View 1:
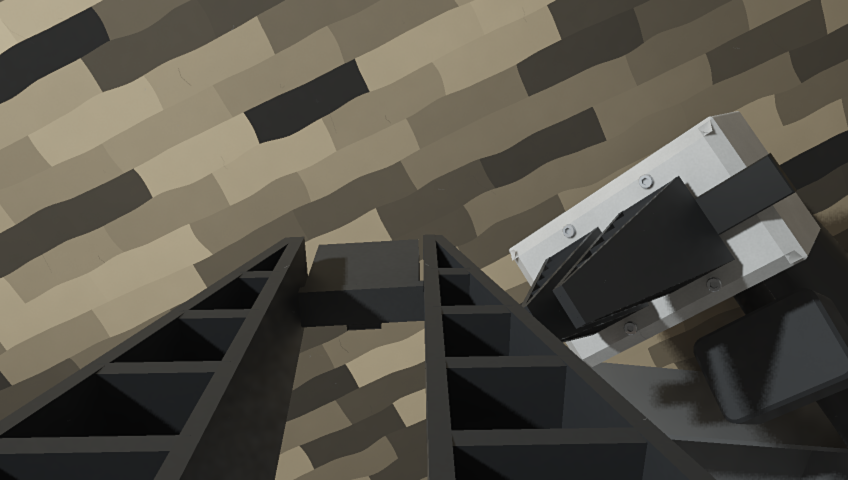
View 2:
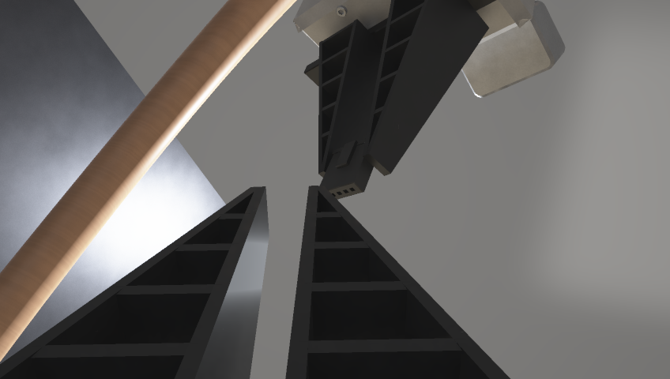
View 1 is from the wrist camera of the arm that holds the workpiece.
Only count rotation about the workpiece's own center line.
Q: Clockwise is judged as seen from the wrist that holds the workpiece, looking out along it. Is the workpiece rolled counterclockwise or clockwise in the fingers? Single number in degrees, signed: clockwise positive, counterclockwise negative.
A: -2

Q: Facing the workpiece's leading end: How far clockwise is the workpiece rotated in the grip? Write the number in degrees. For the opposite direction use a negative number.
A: +2

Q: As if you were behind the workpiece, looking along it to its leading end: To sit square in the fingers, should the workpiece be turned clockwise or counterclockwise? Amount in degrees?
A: 2 deg clockwise

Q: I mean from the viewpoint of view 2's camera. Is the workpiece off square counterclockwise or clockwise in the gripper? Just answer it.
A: clockwise
